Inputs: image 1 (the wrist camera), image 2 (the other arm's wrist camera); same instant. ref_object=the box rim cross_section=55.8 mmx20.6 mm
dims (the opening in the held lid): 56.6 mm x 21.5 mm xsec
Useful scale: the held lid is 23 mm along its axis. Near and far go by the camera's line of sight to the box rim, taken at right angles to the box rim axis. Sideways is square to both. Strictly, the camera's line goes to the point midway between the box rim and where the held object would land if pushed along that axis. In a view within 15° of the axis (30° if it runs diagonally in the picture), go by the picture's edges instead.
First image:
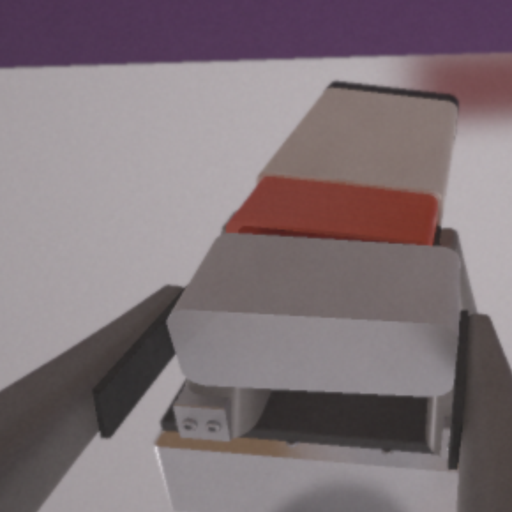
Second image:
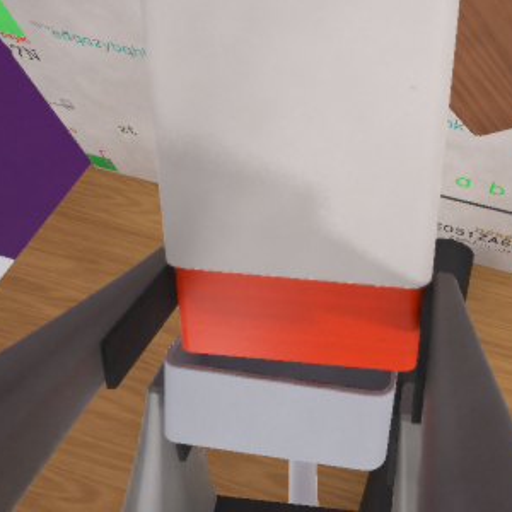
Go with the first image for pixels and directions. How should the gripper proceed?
Tilt the held lid's tail end 4 degrees left and 4 degrees to the near side, pivoting on its leading end. Shift the held lid 4.2 mm left and 8.4 mm to the far side. Then guide it straight on.
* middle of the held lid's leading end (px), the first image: (339, 276)
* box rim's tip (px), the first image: (328, 261)
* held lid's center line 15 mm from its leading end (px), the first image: (326, 324)
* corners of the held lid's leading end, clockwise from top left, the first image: (210, 230), (462, 247), (454, 316), (225, 303)
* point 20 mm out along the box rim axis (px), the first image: (306, 313)
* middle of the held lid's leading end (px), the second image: (289, 347)
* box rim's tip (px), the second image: (307, 329)
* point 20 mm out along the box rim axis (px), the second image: (307, 389)
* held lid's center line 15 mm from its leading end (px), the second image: (286, 392)
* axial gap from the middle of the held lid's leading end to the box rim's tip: 13.2 mm
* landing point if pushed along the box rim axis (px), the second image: (289, 307)
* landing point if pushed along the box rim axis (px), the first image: (352, 244)
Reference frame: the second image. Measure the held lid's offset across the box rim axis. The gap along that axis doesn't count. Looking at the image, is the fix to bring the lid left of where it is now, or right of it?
The fix is to bring it right.
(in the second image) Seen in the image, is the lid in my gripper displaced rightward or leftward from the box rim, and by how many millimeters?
Leftward, 4.5 mm
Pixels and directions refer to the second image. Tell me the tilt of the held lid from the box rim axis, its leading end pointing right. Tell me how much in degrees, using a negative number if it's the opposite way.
4
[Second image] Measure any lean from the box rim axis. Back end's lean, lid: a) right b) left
b
